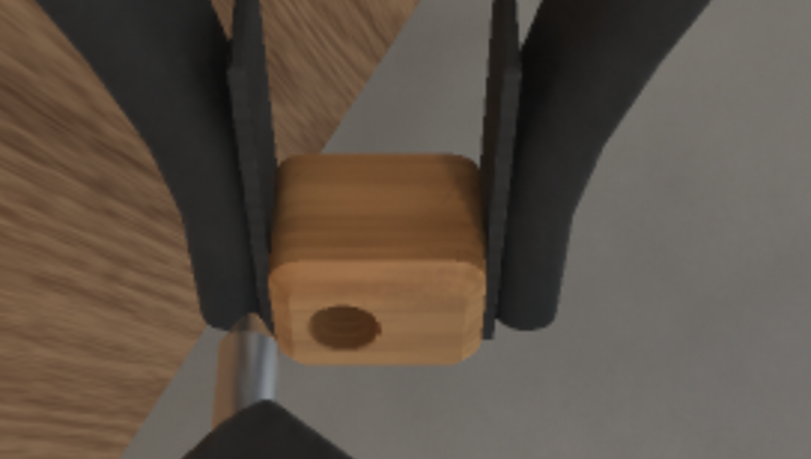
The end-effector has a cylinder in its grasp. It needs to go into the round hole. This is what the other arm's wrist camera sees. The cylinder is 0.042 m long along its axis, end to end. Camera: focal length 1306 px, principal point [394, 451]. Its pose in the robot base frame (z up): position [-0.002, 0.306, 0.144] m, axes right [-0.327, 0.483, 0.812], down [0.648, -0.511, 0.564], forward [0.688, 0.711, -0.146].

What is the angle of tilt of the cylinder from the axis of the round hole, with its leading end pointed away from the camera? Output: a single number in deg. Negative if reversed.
-5
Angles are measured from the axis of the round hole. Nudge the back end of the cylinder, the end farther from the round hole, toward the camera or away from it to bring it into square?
Toward the camera
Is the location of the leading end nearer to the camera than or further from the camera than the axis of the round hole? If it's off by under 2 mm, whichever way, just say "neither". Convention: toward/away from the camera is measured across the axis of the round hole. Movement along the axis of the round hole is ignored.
nearer
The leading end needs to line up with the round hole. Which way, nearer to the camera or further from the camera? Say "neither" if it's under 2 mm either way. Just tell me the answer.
further
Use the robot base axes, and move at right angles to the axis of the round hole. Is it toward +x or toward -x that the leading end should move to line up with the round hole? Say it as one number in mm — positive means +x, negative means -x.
12.3
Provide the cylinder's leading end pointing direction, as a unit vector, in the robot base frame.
[-0.27, 0.79, -0.56]
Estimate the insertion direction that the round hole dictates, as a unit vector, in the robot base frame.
[-0.18, 0.81, -0.55]
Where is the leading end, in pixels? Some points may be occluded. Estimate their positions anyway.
[251, 317]
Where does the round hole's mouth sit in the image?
[343, 329]
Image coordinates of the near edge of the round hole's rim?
[345, 307]
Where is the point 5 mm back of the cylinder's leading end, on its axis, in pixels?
[248, 365]
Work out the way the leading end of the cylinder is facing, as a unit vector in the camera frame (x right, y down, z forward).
[0.01, -0.89, 0.46]
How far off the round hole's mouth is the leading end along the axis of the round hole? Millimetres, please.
10.9 mm
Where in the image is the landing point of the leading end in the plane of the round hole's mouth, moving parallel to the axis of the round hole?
[258, 225]
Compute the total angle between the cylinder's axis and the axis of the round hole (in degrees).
5 deg
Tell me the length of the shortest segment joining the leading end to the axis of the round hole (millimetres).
17.5 mm
